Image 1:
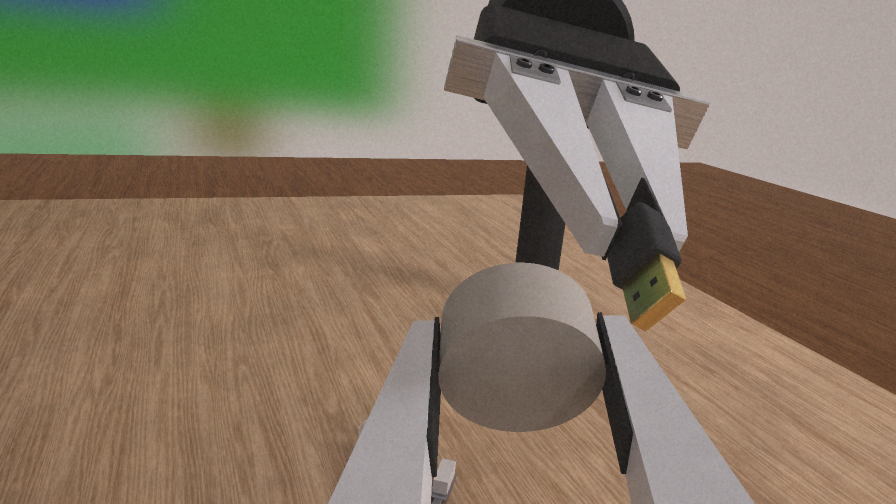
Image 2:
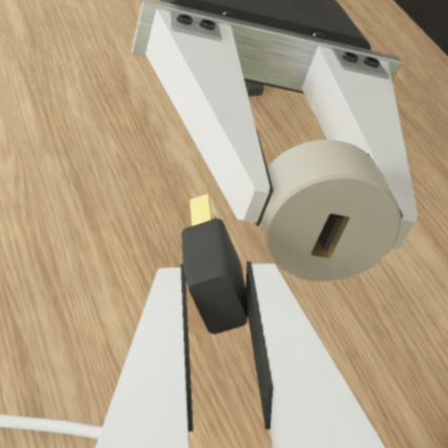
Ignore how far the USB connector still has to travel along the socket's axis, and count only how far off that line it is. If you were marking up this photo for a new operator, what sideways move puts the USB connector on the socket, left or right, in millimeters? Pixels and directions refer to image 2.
Right, 25.3 mm
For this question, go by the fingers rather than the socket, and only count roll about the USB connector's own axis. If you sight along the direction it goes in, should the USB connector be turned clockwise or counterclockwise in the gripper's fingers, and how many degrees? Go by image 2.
Clockwise, 18.6 degrees
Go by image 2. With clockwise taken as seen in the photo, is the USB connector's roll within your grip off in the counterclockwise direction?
Yes
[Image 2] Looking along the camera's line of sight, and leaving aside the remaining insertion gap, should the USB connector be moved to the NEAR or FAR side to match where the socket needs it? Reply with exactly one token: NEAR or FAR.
FAR
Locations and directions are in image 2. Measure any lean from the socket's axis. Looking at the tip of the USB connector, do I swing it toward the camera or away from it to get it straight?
Toward
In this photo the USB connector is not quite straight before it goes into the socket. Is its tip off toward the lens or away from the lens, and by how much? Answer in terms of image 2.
Away from the lens, 4.4°
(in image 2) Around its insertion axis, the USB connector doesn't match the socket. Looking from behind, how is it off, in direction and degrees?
Counter-clockwise by 35.4°
